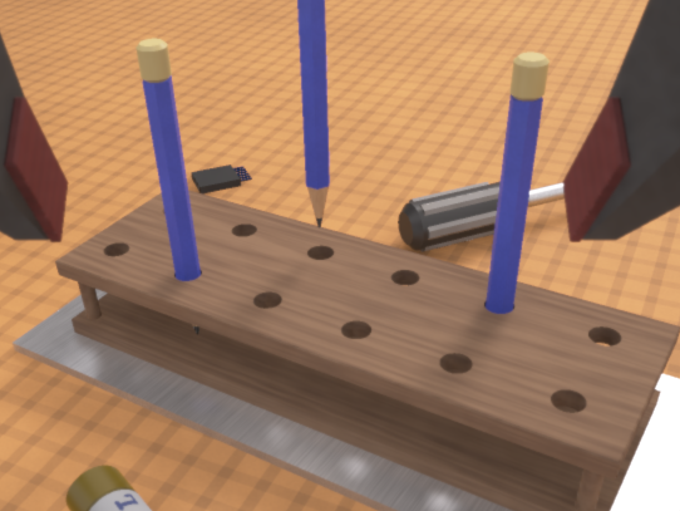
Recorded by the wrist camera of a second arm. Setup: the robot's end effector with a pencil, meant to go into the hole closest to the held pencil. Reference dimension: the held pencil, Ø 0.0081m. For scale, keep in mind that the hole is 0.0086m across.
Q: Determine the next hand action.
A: It's lined up and straight, so guide it straight in.
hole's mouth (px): (320, 252)
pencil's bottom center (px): (319, 227)
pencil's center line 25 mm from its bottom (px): (316, 151)
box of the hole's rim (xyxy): [307, 245, 333, 259]
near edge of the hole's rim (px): (320, 259)
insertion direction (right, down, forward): [0.04, 0.77, 0.63]
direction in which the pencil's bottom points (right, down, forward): [0.04, 0.77, 0.63]
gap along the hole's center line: 9.3 mm
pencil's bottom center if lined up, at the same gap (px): (319, 227)
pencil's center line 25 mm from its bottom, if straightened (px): (316, 151)
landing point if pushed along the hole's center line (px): (320, 252)
